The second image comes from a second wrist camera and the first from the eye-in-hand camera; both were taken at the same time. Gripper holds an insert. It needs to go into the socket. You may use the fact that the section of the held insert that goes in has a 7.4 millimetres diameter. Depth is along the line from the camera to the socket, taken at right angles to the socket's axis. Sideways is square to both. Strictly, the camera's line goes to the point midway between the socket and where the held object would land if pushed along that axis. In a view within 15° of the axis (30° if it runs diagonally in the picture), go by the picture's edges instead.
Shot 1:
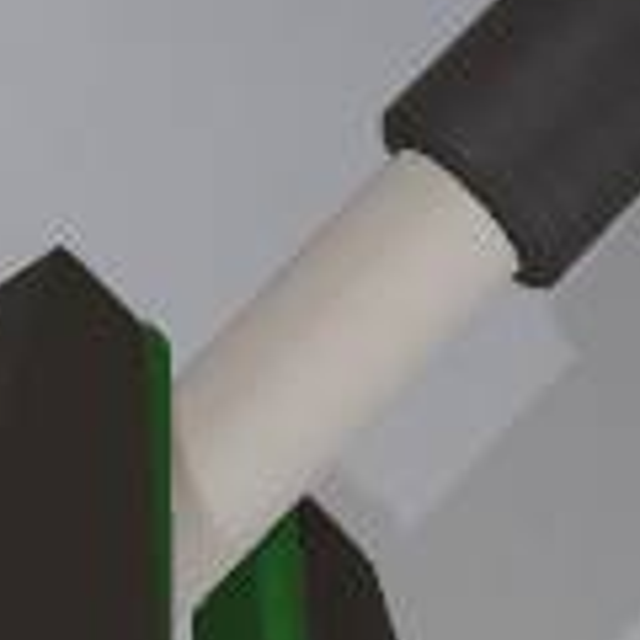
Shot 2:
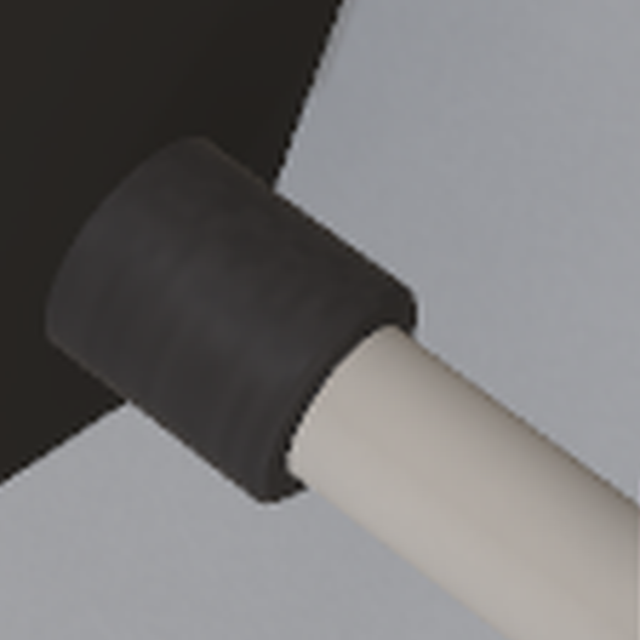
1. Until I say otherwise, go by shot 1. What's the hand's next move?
It's lined up and straight, so push it straight in.
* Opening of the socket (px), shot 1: (460, 205)
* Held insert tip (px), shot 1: (459, 210)
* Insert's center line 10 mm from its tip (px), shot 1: (304, 368)
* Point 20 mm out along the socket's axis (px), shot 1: (143, 531)
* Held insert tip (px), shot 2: (345, 400)
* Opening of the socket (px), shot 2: (342, 399)
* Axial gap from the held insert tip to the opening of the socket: 0.2 mm
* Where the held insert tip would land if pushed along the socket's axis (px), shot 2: (343, 398)
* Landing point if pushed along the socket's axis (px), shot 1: (461, 207)
